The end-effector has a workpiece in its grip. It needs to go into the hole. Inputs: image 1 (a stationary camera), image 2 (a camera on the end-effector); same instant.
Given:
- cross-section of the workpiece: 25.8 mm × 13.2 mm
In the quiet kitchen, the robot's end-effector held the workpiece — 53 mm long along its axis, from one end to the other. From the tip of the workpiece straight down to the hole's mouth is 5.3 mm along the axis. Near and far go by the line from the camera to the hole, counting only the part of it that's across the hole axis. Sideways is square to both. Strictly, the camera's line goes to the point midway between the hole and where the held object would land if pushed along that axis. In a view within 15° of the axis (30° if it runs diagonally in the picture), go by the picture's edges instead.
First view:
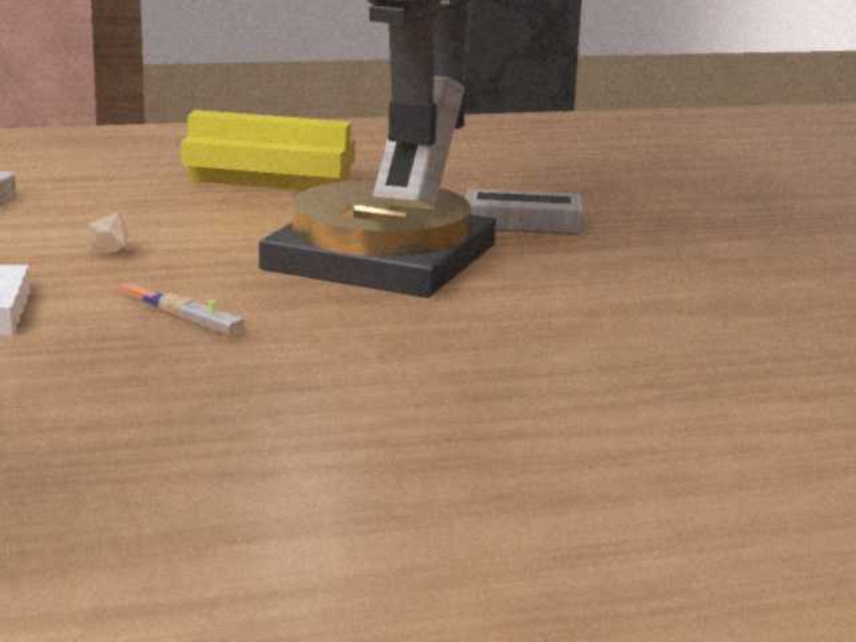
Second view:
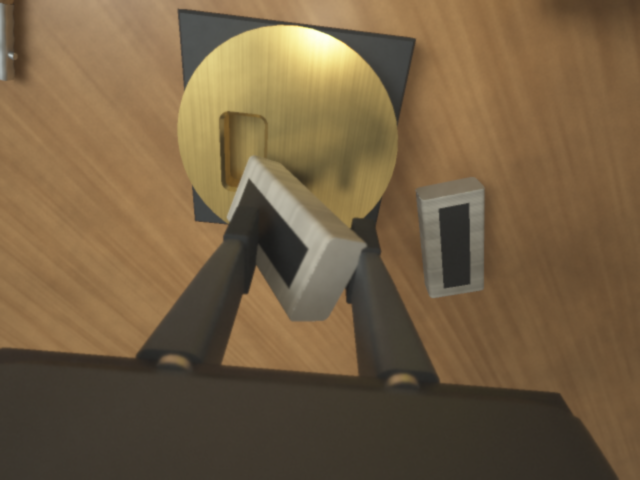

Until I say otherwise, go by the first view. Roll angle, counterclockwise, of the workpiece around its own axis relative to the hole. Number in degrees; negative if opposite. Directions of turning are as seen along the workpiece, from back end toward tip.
-20.8

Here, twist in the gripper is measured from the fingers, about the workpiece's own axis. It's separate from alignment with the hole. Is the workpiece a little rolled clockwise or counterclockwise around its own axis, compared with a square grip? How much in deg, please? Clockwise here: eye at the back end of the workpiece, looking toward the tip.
21.3° clockwise

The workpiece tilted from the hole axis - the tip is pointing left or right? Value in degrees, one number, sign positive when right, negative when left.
-12.7

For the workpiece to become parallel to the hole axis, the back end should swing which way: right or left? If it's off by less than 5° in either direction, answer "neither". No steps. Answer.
left

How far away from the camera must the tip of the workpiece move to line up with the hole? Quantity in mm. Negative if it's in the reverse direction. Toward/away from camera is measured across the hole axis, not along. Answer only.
0.0

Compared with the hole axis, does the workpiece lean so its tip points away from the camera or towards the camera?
towards

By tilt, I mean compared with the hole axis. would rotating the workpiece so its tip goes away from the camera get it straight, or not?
yes

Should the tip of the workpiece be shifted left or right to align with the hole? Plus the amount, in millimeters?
12.3 mm left
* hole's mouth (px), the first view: (373, 214)
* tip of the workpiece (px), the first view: (403, 202)
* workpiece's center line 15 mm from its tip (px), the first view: (411, 168)
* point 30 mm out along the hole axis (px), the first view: (374, 144)
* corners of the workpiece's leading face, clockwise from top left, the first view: (370, 196), (416, 199), (436, 209), (390, 205)
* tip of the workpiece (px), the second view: (254, 192)
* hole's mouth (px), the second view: (243, 155)
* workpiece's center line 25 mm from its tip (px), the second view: (282, 227)
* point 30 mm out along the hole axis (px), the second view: (223, 189)
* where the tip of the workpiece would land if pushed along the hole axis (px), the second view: (256, 186)
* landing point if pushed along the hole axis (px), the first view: (402, 215)

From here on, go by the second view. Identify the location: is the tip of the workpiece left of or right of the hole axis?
right
